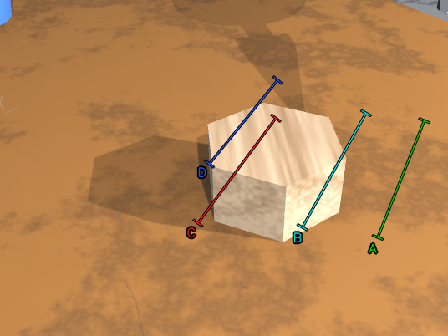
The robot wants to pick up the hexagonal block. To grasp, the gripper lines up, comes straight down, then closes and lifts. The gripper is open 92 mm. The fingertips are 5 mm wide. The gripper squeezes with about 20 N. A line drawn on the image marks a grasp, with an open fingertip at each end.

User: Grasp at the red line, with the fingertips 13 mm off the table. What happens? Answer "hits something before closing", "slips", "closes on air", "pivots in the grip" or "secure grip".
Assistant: secure grip
